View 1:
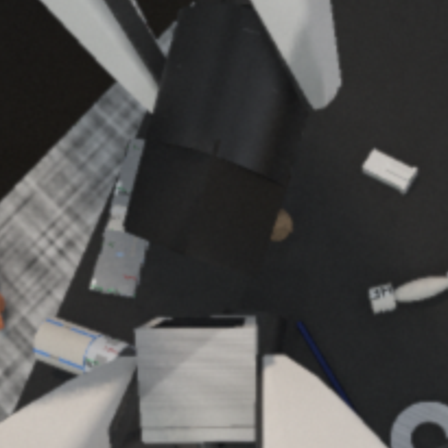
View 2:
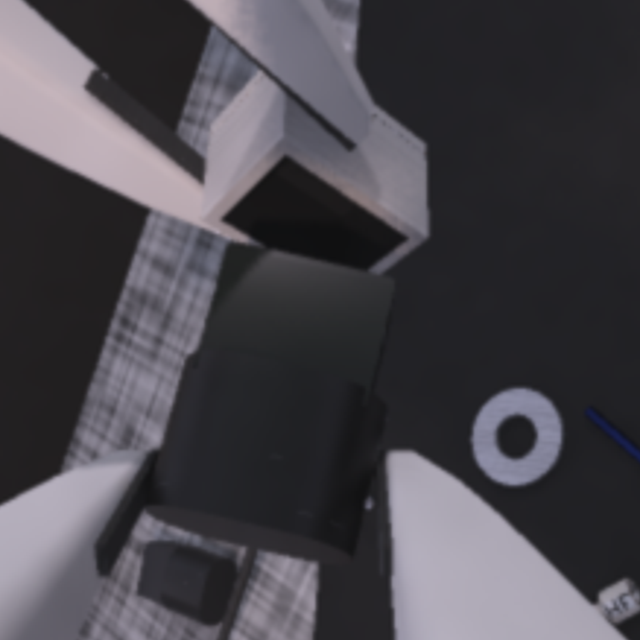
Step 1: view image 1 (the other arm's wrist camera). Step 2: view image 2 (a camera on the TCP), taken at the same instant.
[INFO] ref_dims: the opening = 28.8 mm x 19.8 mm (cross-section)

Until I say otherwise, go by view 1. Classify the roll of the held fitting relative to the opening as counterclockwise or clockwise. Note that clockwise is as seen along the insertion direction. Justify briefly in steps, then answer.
Across its tip, its midline runs from (152, 243) to (220, 265)
Matched to the opening, that would run from (148, 240) to (227, 268)
So it's rolled about 38° counterclockwise
Answer: counterclockwise

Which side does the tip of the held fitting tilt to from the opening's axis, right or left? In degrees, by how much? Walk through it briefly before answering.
Tip at (188, 254)
30 mm back along its center line: (228, 115)
If it were straight, that would be at (181, 106)
The difference has a component of 46.7 px right
At about 4.79 px/mm, that's 46.7 / 4.79 = 9.7 mm
Its tail end leans asin(9.7 / 30) = 19° that way, so its tip points left
Answer: left, 19°

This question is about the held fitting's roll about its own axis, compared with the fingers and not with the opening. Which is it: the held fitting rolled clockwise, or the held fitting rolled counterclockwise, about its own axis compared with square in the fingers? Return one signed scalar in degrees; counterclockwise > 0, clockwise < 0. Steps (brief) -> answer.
Across its tip, its midline runs from (152, 243) to (220, 265)
Square in the fingers, that would run from (153, 243) to (220, 265)
So it's rolled about 1° clockwise
Answer: -1
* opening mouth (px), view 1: (201, 322)
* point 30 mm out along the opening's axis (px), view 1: (195, 183)
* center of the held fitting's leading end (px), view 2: (314, 284)
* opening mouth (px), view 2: (315, 229)
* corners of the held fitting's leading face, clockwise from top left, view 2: (232, 240), (392, 277), (386, 323), (243, 290)
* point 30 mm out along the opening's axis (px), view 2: (310, 364)
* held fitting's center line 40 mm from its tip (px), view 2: (257, 503)
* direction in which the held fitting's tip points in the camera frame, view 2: [0.22, -0.96, 0.17]
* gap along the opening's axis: 15.1 mm
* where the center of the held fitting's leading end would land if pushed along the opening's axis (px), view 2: (316, 217)
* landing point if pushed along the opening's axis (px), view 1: (191, 323)

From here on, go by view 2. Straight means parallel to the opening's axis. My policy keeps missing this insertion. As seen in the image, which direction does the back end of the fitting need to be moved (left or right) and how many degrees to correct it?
Right, 12 degrees

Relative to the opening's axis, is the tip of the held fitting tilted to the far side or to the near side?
near side
